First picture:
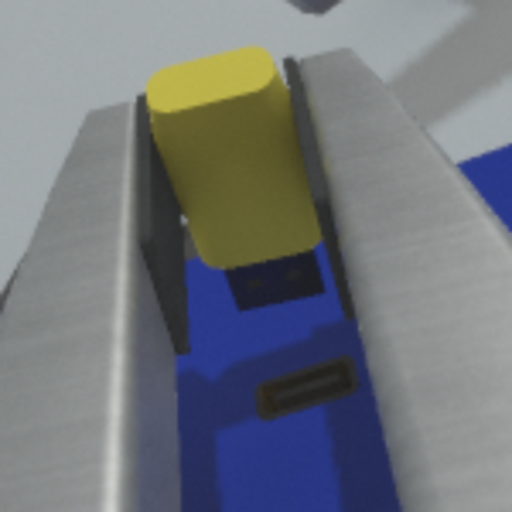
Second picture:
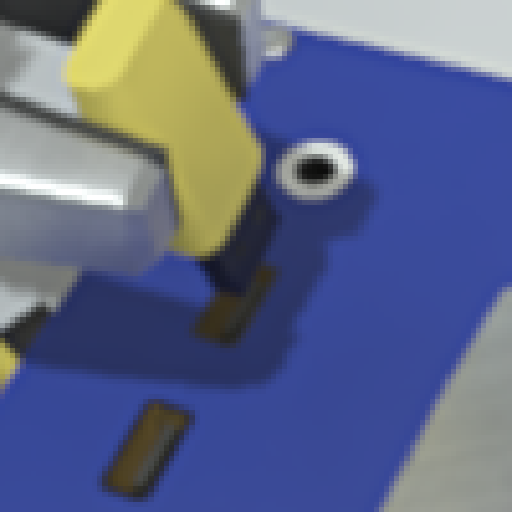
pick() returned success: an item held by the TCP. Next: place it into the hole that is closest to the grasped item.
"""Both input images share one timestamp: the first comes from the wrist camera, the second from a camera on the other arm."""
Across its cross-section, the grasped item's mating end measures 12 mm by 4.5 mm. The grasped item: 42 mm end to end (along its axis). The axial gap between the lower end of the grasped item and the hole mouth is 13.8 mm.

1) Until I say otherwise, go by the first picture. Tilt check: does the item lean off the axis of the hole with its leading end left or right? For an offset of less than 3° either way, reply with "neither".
left

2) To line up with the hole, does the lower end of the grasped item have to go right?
no

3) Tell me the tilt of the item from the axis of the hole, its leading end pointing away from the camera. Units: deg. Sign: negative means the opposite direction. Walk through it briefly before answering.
If it were straight, the item would be seen about 48° from end-on
It's seen about 37° from end-on
Its upper end leans 48 - 37 = 11° closer to the camera, so its leading end points farther from the camera
Answer: 11

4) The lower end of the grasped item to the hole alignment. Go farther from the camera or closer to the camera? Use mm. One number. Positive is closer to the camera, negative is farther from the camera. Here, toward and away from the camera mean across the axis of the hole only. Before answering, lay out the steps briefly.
The first picture: leading end at [279, 290], hole at [305, 388]
The second picture: leading end at [248, 255], hole at [235, 301]
Let g be the gap along the axis, d the offset away from the first picture's camera, and s the offset to the right in the first picture
s ≈ 3.8 mm
In the first picture it looks 12.7 mm out along the axis: 0.7 g + 0.72 d - 0.01 s = 12.7
In the second picture it looks 2.8 mm across the axis (right is positive): 0.94 d - 0.35 s = 2.8
Solving: g = 13.7 mm, d = 4.4 mm
Answer: 4.4
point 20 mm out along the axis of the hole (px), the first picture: [248, 293]
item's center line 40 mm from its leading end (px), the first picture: [213, 91]
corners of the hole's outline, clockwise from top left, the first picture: [260, 388], [346, 360], [352, 388], [264, 416]
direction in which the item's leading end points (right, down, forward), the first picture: [0.33, 0.68, 0.66]
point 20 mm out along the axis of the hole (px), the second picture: [213, 197]
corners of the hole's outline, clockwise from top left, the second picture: [239, 262], [273, 271], [231, 342], [196, 332]
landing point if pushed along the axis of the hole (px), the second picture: [263, 326]
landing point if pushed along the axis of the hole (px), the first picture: [317, 355]

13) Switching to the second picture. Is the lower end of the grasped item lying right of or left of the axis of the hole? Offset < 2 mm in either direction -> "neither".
right

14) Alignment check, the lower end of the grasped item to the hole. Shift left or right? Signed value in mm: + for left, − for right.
2.8
